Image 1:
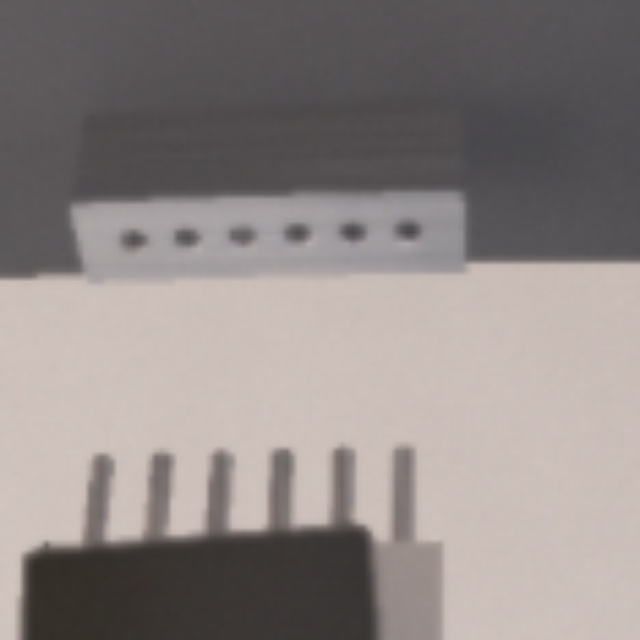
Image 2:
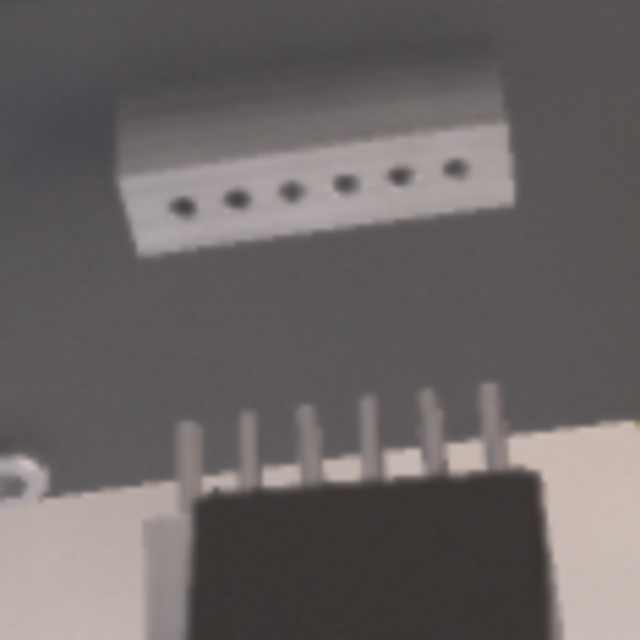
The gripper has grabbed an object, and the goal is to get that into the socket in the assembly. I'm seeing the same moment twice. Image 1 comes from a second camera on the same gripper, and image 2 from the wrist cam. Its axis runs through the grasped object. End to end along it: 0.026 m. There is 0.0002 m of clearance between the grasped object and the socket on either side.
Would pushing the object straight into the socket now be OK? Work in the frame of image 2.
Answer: Yes. It's lined up and straight, so push it straight in.
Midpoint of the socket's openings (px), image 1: (269, 237)
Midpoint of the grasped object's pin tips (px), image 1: (252, 456)
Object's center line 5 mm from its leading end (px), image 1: (248, 524)
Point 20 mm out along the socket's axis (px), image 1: (252, 478)
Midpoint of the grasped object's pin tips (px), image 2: (338, 408)
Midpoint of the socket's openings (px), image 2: (318, 190)
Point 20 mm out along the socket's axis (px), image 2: (338, 427)
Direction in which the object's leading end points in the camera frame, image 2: [-0.06, -0.83, 0.56]
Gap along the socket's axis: 18.5 mm
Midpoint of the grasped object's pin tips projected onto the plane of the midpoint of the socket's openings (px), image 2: (320, 191)
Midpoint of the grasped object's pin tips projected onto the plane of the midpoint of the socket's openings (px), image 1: (268, 235)
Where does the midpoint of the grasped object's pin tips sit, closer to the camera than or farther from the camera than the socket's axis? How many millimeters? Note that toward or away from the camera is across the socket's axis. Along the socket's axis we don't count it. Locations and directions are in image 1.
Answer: Closer, 0.1 mm
